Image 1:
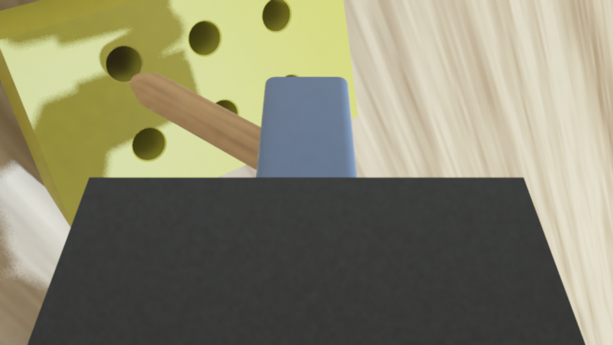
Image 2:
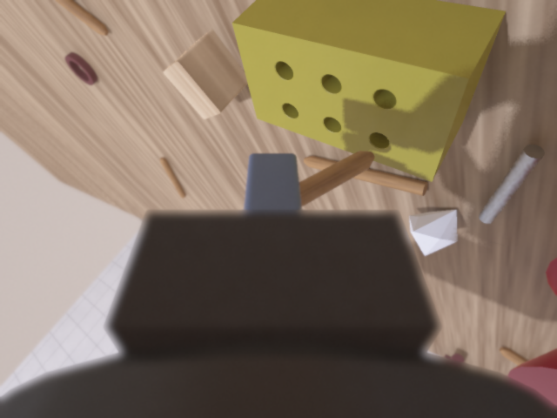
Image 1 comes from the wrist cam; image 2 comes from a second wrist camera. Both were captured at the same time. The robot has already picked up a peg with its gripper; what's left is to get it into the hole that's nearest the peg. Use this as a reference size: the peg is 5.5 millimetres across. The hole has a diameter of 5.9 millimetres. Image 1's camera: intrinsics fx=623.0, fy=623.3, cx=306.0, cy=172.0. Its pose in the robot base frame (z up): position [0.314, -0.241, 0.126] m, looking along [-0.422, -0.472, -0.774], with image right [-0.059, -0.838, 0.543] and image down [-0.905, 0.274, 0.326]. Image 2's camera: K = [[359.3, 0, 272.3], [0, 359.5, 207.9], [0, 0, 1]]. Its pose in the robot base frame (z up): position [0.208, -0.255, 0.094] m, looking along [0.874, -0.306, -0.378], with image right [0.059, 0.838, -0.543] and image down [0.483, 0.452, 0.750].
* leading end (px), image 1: [137, 81]

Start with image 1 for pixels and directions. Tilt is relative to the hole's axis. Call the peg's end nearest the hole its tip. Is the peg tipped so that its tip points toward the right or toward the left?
Its tip points toward the left.

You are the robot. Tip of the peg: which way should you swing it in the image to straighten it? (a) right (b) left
a
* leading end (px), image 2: [370, 156]

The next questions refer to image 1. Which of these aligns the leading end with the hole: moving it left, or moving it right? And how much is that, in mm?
0 mm
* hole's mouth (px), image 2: [378, 141]

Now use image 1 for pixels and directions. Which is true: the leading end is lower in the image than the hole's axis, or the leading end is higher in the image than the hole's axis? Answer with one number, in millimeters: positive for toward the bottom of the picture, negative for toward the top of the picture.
1

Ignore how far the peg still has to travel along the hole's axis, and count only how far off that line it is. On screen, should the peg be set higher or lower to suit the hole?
higher
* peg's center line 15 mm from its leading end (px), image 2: [331, 177]
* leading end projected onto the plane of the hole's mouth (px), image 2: [381, 138]
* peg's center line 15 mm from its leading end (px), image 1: [205, 119]
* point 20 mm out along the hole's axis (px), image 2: [345, 193]
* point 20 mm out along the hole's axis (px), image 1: [170, 92]
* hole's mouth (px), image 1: [124, 64]
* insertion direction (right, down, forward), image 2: [0.54, -0.75, 0.38]
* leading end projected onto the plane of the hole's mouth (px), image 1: [123, 72]

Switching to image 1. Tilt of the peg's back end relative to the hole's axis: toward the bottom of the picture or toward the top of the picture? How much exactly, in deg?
12° down

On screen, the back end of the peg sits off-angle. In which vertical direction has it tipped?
Down
